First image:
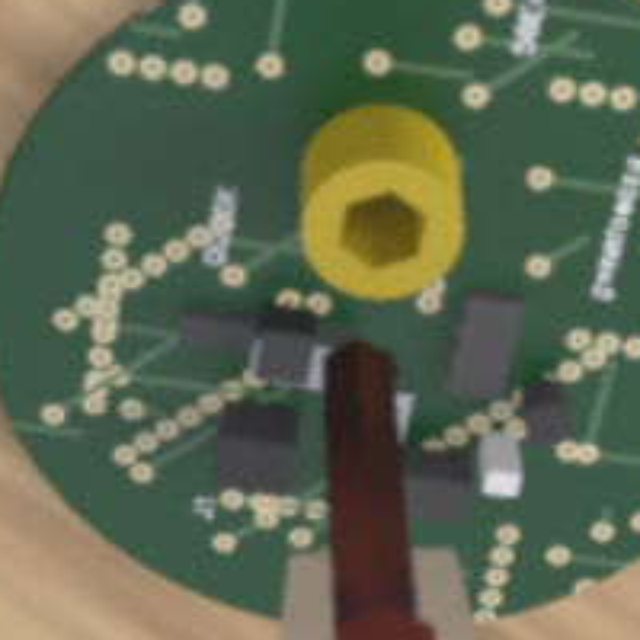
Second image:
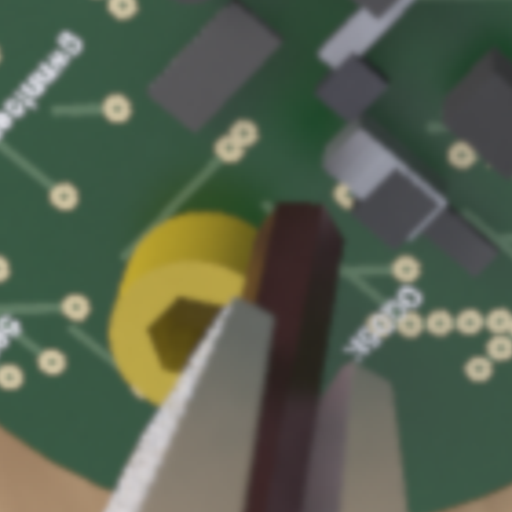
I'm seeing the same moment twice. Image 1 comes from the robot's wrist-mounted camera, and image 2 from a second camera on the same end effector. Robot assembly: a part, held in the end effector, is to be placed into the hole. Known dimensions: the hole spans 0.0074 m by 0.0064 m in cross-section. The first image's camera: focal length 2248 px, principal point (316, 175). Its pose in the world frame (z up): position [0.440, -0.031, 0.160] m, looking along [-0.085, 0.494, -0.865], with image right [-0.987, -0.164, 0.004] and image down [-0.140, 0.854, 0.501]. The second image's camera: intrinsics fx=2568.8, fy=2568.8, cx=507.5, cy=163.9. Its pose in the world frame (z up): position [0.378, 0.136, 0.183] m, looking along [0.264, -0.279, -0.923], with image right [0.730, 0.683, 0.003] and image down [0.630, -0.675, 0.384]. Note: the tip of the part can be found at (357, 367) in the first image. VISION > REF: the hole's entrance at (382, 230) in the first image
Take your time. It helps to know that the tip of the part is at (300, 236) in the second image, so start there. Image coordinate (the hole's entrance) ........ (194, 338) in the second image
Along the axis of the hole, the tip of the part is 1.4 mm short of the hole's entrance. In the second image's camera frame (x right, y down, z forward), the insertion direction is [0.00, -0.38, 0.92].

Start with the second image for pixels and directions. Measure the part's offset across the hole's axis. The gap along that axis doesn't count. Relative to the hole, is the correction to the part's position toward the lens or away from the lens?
Away from the lens
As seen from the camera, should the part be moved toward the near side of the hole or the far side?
far
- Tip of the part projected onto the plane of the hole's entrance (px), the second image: (301, 228)
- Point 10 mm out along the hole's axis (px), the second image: (179, 401)
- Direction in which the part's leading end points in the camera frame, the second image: [0.00, -0.36, 0.93]
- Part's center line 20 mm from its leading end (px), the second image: (276, 354)
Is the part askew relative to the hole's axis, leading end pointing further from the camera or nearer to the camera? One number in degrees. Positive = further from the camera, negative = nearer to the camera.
+1
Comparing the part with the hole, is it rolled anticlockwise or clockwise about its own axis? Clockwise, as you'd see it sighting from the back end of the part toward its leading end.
Anticlockwise
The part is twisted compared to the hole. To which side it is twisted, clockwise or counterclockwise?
Counterclockwise
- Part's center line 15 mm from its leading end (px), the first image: (364, 487)
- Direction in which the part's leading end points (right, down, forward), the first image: [-0.02, -0.52, 0.86]
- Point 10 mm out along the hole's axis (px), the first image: (386, 301)
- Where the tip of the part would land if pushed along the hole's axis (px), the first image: (356, 358)
